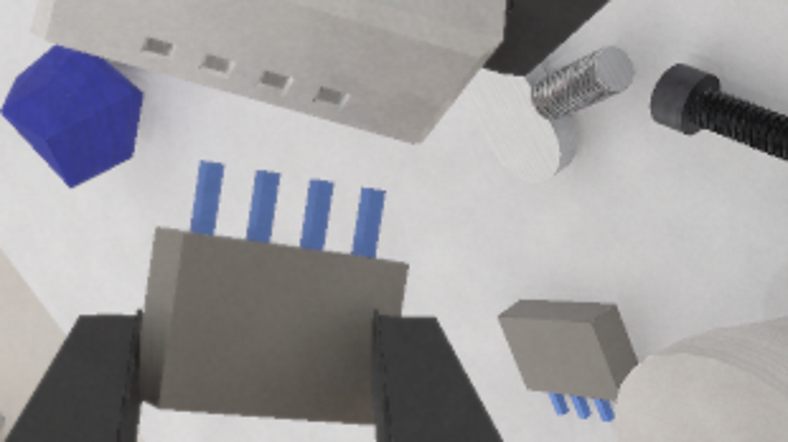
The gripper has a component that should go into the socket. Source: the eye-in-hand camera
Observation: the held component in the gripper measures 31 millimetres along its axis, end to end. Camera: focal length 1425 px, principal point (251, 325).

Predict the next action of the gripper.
Tilt the component's tail end 29.2 degrees nearer to the camera, pivoting on its leading end. Twist it 15.1 degrees anticlockwise, as seen from its tail end. Move the component 8 mm to the left and 1 mm nearer to the camera. Then push it straight in.
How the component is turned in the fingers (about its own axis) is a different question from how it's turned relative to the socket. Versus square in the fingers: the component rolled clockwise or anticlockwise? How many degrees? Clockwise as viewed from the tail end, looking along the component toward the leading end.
27.9 degrees clockwise
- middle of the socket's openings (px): (245, 74)
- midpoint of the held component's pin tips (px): (295, 175)
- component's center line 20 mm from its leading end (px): (272, 328)
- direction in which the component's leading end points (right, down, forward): [0.15, -0.99, -0.08]
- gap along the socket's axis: 14 mm
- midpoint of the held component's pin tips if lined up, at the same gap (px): (231, 161)
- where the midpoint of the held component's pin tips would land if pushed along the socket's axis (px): (308, 89)
